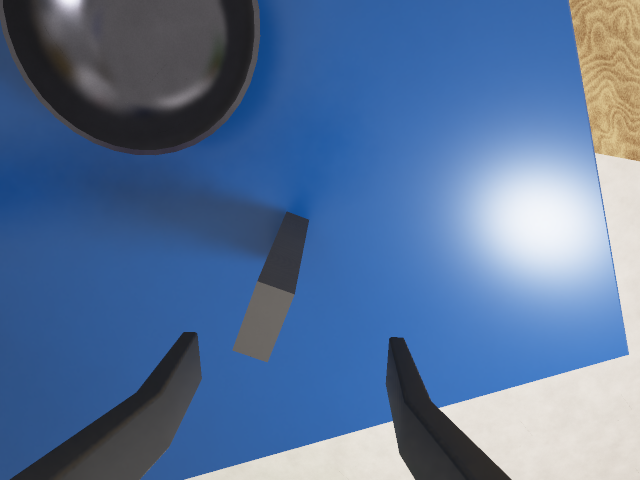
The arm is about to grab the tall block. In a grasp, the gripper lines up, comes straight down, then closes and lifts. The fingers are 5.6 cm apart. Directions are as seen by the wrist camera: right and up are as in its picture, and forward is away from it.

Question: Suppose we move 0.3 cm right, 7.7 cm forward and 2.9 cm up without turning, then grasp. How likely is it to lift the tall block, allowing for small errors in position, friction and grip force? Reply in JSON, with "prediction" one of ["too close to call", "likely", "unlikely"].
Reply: {"prediction": "unlikely"}

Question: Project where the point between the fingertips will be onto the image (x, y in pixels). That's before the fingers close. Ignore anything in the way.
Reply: [308, 254]

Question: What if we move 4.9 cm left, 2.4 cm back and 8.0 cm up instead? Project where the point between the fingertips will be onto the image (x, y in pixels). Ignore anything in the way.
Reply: [80, 54]

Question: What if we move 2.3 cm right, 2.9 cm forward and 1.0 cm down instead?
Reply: [361, 364]

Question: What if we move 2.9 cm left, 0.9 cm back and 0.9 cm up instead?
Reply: [187, 335]

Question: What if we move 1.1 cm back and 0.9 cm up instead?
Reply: [290, 337]
